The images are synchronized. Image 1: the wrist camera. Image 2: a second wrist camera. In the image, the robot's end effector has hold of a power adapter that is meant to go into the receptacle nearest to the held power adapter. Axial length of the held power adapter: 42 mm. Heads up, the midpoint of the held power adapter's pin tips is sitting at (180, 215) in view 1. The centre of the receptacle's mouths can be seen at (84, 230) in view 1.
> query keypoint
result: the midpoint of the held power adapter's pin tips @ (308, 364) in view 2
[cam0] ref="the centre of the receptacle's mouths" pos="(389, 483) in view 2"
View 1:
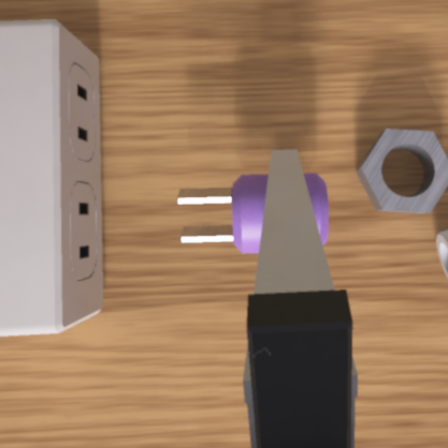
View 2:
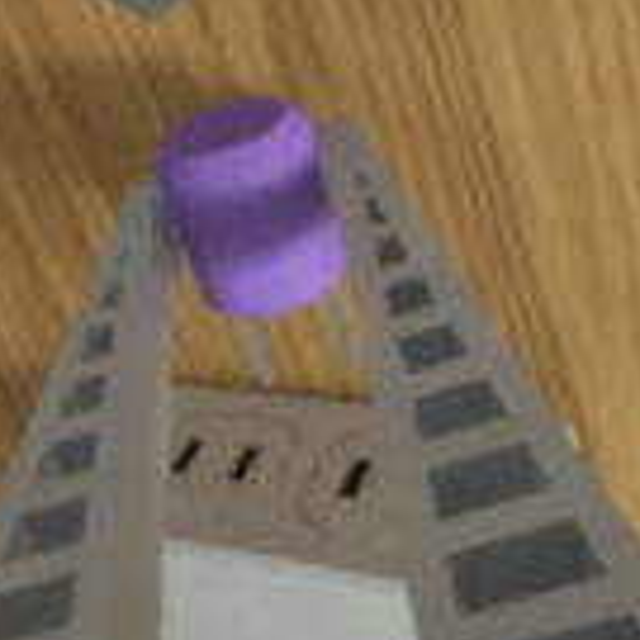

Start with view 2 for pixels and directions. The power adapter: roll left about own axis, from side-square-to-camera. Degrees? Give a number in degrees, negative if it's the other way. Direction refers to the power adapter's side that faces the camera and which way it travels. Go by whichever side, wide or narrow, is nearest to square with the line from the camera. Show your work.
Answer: Across its tip, its midline runs from (264, 376) to (353, 352)
Square to the camera, that would run from (264, 380) to (352, 348)
So it's rolled about 8° left
Answer: 8
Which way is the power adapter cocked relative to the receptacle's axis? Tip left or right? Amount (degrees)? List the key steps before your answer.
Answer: Tip at (308, 364)
30 mm back along its center line: (250, 198)
If it were straight, that would be at (243, 203)
The difference has a component of 8.0 px right
At about 7.03 px/mm, that's 8.0 / 7.03 = 1.1 mm
Its tail end leans asin(1.1 / 30) = 2° that way, so its tip points left
Answer: 2 deg left
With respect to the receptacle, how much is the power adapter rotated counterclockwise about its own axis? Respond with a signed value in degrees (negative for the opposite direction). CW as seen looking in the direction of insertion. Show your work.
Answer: Across its tip, its midline runs from (264, 376) to (353, 352)
Matched to the receptacle, that would run from (269, 360) to (349, 368)
So it's rolled about 30° counterclockwise
Answer: 30
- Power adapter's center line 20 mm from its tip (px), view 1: (249, 213)
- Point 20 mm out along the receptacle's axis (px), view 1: (152, 227)
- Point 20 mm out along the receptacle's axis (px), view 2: (353, 391)
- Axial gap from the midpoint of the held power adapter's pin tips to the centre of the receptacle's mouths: 28.9 mm
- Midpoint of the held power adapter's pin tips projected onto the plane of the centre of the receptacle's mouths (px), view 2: (363, 500)
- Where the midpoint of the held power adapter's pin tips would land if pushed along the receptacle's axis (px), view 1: (79, 220)
